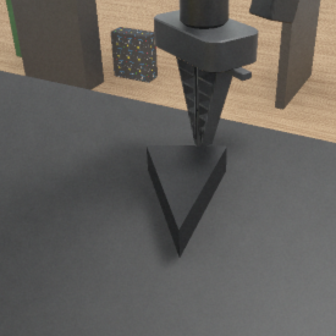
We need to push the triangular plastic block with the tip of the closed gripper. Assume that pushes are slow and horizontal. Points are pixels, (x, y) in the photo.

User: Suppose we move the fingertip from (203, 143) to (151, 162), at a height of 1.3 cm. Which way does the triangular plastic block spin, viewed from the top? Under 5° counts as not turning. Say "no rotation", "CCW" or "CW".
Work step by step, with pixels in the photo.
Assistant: In the photo, it goes mostly left.
The center of mass is at (184, 182).
The push's line passes above the center of mass.
Pushing left, above the center of mass, turns it counterclockwise.
Answer: CCW
